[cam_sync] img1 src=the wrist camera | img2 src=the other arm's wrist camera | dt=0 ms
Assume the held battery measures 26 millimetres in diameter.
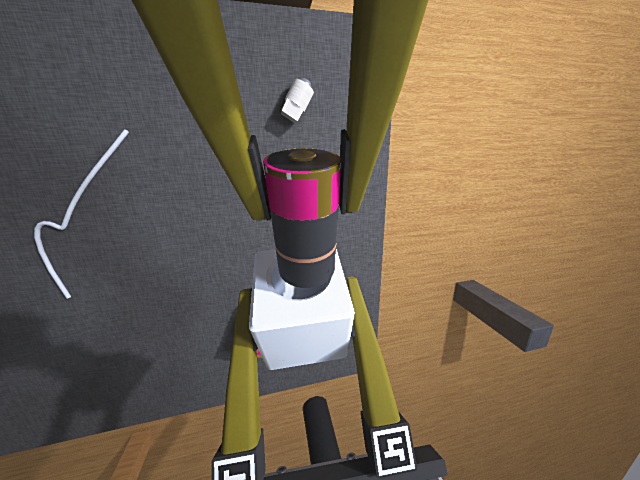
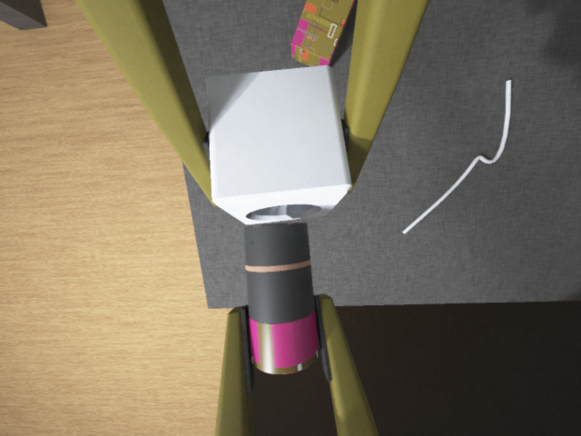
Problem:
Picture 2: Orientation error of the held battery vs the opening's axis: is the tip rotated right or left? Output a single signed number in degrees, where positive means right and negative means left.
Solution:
+1
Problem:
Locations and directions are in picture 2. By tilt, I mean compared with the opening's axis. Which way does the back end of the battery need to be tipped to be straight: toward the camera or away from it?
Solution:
The back end needs to be tipped toward the camera.
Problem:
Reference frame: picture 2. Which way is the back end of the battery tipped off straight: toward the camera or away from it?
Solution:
The back end is tipped away from the camera.
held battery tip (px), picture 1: [306, 267]
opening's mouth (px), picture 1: [299, 272]
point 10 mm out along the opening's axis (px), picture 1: [297, 258]
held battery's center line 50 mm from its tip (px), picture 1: [302, 158]
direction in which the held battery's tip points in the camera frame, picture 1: [0.00, 0.80, 0.60]
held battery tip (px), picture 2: [275, 225]
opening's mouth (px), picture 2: [283, 213]
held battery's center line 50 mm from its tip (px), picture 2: [285, 352]
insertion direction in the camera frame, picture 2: [-0.11, -0.98, 0.17]
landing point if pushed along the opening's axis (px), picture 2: [274, 214]
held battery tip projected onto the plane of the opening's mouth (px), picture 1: [307, 273]
